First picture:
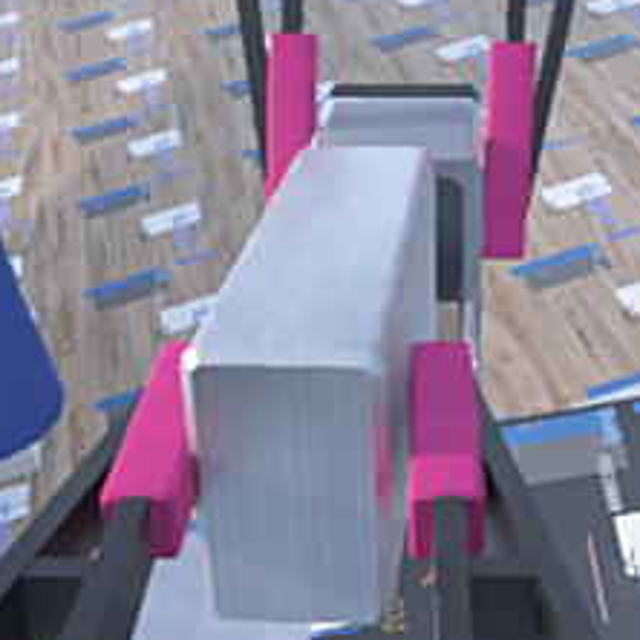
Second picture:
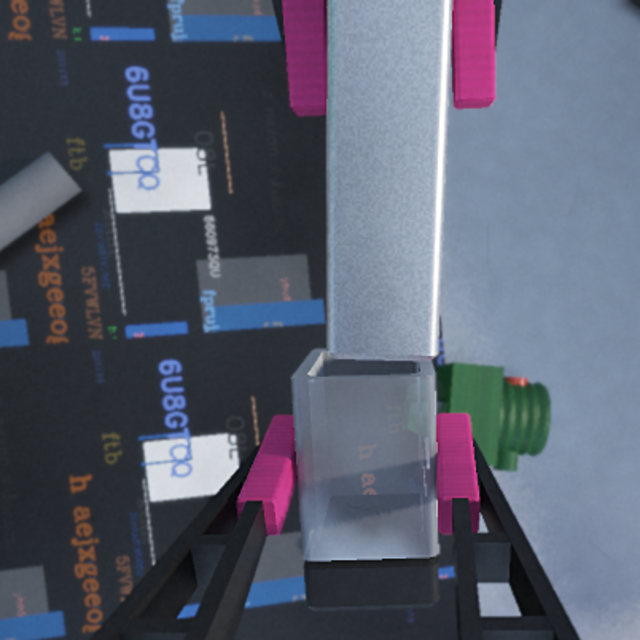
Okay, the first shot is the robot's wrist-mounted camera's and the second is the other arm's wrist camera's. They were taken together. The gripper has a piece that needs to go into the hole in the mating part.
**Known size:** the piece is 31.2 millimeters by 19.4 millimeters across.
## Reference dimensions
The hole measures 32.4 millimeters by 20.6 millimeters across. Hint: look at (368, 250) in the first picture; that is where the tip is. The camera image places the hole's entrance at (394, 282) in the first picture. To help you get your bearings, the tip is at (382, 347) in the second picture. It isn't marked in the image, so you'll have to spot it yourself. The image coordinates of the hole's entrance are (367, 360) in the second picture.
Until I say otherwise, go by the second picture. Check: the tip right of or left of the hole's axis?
Right
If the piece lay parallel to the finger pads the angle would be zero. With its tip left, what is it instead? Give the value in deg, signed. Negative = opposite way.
5
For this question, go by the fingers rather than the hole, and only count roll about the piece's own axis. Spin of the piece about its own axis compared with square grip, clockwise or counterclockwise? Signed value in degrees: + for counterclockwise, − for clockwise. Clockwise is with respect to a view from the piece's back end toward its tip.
1
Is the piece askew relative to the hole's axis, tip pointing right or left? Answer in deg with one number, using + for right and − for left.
-3
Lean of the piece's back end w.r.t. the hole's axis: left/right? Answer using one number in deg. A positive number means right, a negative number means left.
3
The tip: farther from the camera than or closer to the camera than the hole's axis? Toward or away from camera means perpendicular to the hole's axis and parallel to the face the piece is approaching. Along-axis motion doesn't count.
Closer
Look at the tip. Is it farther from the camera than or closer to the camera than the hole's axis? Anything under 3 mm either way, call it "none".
Closer
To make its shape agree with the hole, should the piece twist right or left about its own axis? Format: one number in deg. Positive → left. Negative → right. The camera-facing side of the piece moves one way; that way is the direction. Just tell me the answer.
1
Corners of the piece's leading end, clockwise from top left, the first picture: (304, 152), (426, 153), (429, 342), (315, 340)
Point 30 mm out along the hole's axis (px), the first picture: (384, 372)
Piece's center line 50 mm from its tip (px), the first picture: (316, 412)
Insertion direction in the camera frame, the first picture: [0.03, -0.43, 0.90]
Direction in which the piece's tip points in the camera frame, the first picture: [0.09, -0.42, 0.90]
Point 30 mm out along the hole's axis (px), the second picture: (360, 204)
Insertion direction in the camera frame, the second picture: [0.02, 0.97, 0.26]
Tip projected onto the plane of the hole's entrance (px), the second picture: (383, 365)
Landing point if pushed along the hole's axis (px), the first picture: (370, 241)
